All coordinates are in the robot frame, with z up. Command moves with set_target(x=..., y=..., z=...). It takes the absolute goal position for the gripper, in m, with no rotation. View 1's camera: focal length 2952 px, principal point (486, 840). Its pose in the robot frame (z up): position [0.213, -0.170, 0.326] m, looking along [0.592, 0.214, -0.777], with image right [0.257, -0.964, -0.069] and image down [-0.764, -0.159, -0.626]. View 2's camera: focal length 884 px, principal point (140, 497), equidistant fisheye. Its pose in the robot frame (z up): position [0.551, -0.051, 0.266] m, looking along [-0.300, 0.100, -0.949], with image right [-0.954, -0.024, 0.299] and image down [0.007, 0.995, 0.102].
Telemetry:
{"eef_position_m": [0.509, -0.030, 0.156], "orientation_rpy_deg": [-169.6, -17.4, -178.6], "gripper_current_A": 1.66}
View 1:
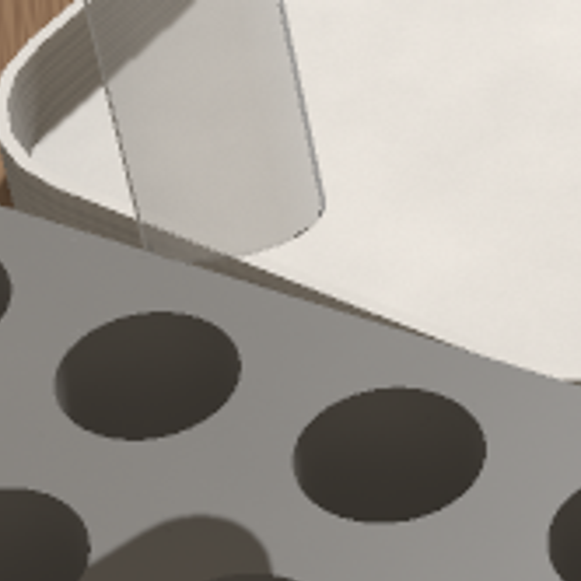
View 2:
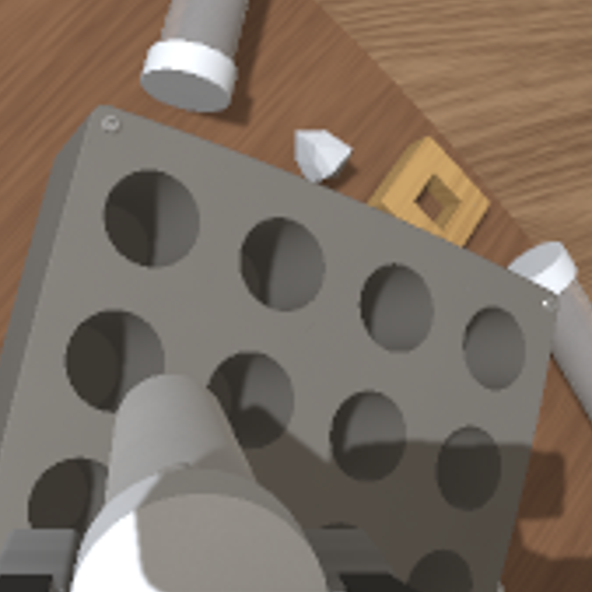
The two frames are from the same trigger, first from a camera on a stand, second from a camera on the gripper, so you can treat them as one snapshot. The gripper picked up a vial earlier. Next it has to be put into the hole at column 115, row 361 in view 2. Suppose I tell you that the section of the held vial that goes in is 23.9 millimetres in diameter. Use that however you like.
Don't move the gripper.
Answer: set_target(x=0.509, y=-0.030, z=0.156)
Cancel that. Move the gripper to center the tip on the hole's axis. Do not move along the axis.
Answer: set_target(x=0.511, y=-0.046, z=0.156)
